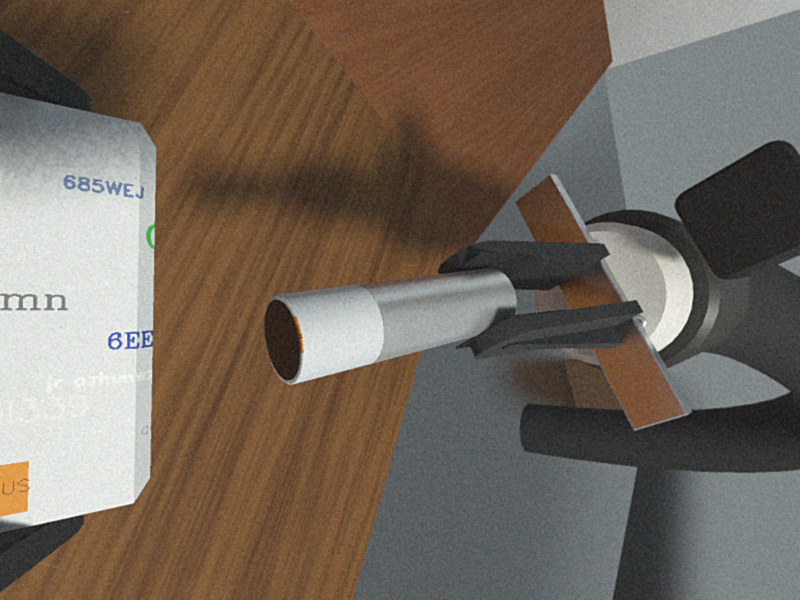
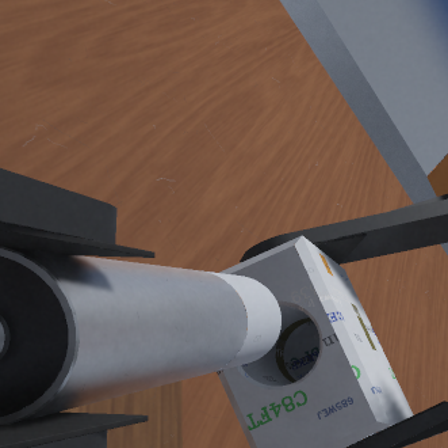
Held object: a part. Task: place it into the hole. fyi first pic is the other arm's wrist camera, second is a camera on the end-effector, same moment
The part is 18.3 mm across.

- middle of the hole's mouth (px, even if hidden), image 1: (139, 328)
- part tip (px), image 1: (280, 340)
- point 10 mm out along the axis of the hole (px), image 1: (202, 327)
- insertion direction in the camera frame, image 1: [-0.80, -0.02, -0.60]
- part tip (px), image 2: (235, 320)
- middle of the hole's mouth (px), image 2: (277, 345)
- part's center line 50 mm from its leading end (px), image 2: (76, 330)
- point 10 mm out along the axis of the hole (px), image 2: (261, 341)
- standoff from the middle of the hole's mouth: 24.5 mm
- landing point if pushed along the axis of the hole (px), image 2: (278, 331)
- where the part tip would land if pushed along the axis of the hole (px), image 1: (140, 345)
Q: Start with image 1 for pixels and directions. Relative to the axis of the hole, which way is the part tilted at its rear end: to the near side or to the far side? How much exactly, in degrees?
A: far side, 1°
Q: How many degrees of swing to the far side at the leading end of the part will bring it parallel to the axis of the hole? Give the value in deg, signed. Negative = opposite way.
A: 1
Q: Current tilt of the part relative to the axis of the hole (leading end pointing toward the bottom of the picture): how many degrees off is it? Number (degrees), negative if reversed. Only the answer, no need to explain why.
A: 8
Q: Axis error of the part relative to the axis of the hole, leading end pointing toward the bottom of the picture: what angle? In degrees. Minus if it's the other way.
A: 8
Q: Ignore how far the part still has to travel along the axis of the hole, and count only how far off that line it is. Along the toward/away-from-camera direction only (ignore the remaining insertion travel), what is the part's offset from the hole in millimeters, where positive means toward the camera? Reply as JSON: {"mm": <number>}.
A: {"mm": 1.3}
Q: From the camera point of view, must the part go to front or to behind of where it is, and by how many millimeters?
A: To behind, 1.3 mm
